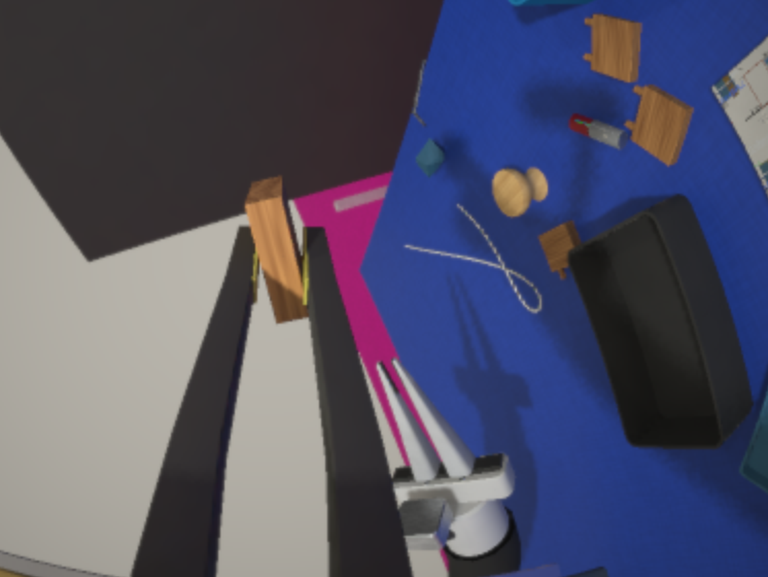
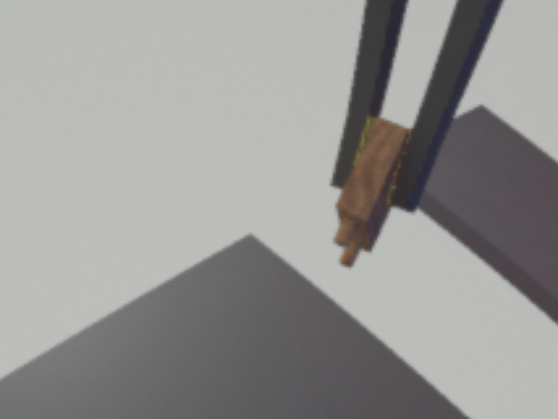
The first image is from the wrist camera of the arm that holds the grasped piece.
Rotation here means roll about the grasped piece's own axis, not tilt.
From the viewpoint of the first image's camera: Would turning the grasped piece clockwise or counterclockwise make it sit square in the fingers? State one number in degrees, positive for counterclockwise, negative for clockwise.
-14
